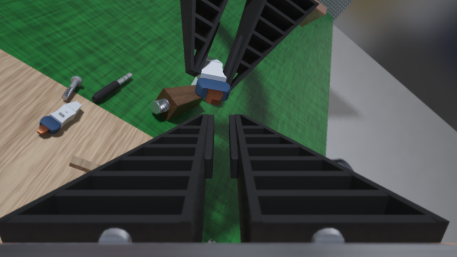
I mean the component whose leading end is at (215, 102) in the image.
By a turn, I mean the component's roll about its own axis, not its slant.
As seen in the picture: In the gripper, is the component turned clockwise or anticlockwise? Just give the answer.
Anticlockwise
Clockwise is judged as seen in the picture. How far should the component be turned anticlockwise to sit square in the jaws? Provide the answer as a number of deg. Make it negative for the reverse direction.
-18.2
